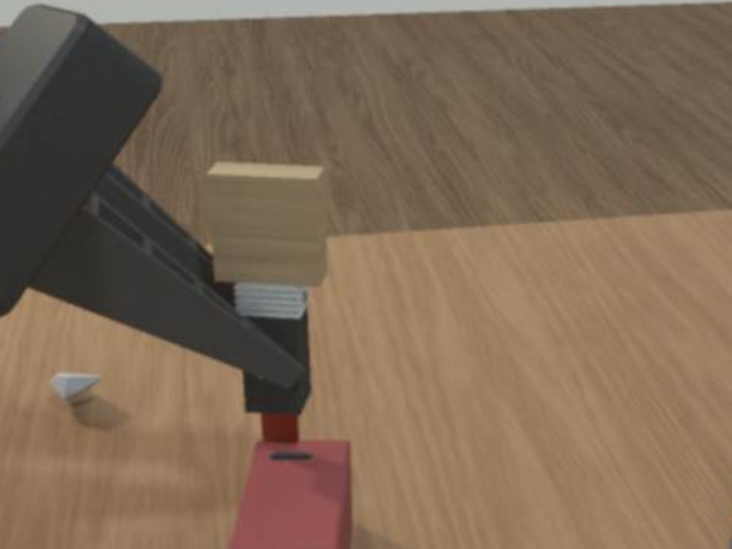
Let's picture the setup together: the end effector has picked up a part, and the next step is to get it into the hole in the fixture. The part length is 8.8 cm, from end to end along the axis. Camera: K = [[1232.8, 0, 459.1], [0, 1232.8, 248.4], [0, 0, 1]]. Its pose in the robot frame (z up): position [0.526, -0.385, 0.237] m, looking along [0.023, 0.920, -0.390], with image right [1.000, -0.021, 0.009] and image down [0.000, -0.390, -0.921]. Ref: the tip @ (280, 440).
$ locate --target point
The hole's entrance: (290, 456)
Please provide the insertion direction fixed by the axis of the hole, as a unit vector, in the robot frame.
[0.00, 0.00, -1.00]

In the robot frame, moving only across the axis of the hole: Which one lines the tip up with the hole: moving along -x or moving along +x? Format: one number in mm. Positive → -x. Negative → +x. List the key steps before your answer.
Move right ≈ 2.7 mm, along [0.99, 0.14, 0.00]
Move to the far side ≈ -4.8 mm, along [-0.14, 0.99, 0.00]
x: 2.7 × 0.99 + -4.8 × -0.14 = 3.3 mm
Final answer: -3.3

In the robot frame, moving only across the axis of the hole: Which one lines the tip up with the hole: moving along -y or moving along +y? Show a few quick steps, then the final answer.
Move right ≈ 2.7 mm, along [0.99, 0.14, 0.00]
Move to the far side ≈ -4.8 mm, along [-0.14, 0.99, 0.00]
y: 2.7 × 0.14 + -4.8 × 0.99 = -4.4 mm
Final answer: -y

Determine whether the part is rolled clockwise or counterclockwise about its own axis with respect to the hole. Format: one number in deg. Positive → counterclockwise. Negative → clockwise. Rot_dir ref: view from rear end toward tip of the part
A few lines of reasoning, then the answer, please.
Across its tip, its midline runs from (263, 439) to (298, 442)
Matched to the hole, that would run from (263, 440) to (298, 440)
So it's rolled about 7° clockwise
Final answer: -7

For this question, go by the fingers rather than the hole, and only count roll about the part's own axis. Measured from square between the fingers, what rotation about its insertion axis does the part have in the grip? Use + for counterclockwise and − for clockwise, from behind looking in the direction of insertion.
-20°

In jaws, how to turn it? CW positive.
-20°

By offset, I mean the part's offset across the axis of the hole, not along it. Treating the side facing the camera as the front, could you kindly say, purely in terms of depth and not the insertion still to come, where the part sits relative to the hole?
Behind it

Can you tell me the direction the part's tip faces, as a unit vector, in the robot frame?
[0.00, 0.00, -1.00]
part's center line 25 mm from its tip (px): (276, 369)
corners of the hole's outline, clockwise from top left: (272, 453), (310, 453), (309, 458), (270, 459)
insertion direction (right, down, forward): [-0.01, 0.92, 0.39]
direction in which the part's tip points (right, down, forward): [-0.01, 0.92, 0.39]

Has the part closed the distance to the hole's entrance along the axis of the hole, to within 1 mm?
no
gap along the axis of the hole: 2.8 mm
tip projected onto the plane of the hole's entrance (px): (281, 448)
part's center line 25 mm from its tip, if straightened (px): (276, 369)
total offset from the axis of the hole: 5.5 mm
